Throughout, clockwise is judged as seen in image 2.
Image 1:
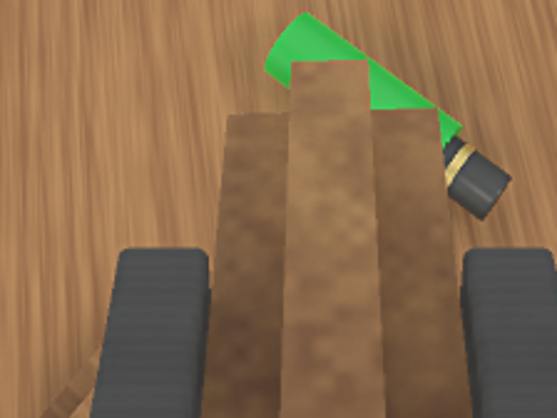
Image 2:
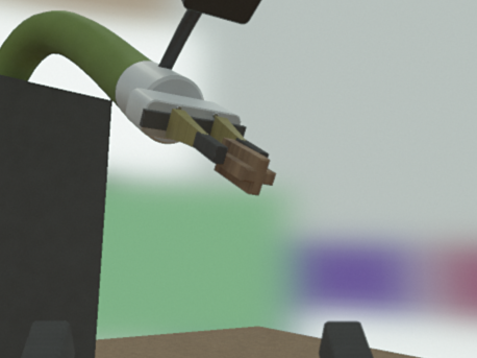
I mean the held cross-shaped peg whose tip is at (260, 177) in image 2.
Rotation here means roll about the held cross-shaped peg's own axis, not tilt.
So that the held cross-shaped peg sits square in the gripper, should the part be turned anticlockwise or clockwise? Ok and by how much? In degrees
2.6° anticlockwise
